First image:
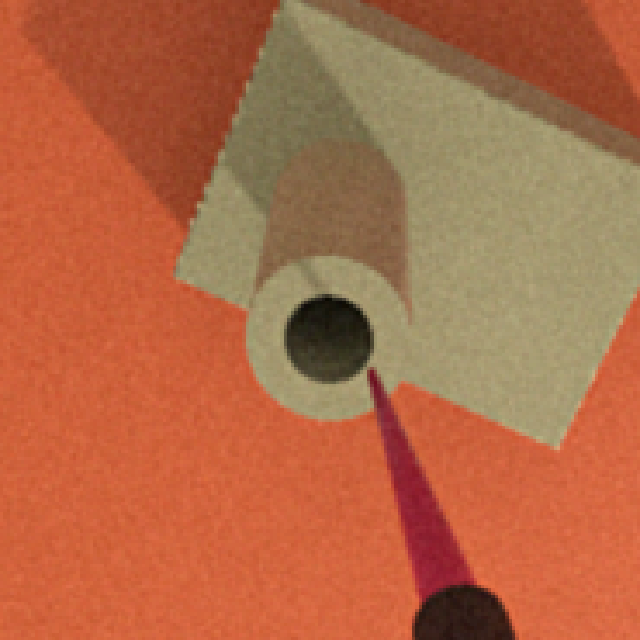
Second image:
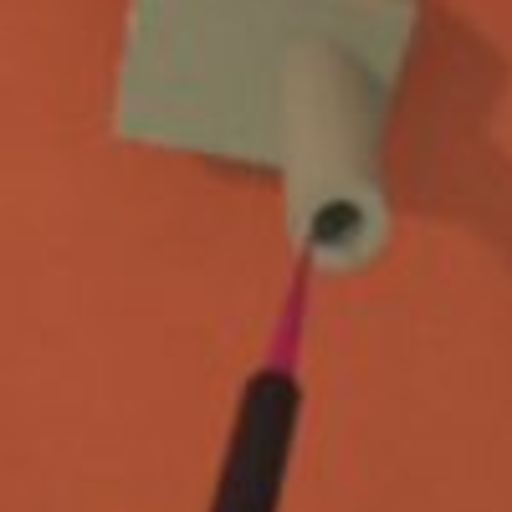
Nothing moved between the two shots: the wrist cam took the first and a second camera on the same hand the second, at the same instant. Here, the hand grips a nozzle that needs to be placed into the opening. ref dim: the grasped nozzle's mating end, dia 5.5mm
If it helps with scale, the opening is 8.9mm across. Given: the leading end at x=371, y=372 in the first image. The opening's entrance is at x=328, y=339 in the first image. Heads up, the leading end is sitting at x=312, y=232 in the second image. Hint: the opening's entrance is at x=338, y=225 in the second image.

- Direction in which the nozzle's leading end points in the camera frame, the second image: [0.17, -0.62, 0.77]
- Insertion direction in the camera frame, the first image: [-0.05, -0.49, 0.87]
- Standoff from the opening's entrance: 4.3 mm
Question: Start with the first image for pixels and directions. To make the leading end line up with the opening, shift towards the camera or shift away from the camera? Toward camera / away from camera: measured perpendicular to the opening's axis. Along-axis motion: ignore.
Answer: Towards
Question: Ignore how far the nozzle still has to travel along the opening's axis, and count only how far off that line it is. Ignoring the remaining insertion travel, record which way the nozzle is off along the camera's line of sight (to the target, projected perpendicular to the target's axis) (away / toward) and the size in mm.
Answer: Away, 1.7 mm
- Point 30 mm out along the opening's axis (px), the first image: x=320, y=436
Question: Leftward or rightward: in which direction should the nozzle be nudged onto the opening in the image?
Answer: Leftward
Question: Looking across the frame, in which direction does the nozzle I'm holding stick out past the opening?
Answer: To the right.
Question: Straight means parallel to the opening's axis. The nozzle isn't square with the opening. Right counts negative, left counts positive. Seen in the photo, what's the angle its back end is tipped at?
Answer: -9°
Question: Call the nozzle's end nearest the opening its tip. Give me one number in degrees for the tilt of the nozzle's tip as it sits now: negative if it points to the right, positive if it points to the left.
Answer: +9°
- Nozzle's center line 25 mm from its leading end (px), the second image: x=294, y=304
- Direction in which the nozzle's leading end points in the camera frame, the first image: [-0.19, -0.58, 0.79]
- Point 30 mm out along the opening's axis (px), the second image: x=352, y=325
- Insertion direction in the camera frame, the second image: [0.00, -0.68, 0.73]
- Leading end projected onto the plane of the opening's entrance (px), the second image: x=310, y=219
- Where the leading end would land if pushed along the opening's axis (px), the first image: x=371, y=359
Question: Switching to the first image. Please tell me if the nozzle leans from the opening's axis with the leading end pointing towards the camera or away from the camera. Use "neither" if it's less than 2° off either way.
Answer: Towards
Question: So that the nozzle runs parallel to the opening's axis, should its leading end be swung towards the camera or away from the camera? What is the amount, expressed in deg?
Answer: 6° away
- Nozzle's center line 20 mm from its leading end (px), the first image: x=402, y=461
